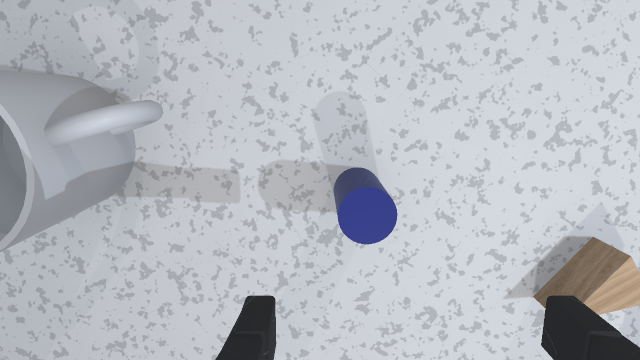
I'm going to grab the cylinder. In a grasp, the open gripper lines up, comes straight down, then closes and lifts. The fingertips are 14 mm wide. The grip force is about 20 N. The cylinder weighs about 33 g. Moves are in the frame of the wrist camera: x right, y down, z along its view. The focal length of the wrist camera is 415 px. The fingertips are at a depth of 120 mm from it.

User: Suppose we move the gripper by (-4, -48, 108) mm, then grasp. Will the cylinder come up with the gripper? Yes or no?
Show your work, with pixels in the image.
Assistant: Open fingertips: (289, 167) and (430, 167)
Their height above the table: 25 mm
Way in: clear.
The fingers overlap it by 30 mm from their tips.
They meet a corner or a slope.
That's too steep for friction to hold.
Answer: No
